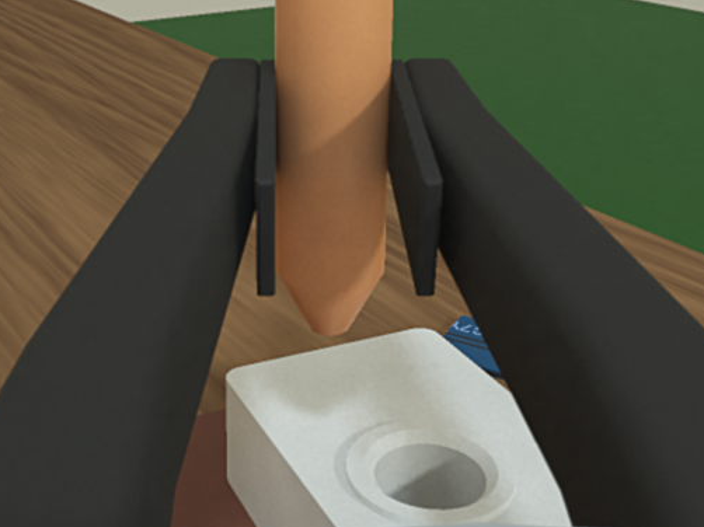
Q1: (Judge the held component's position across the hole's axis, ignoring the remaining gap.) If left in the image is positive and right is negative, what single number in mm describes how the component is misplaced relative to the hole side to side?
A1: +16.8 mm
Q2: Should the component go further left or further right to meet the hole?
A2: right
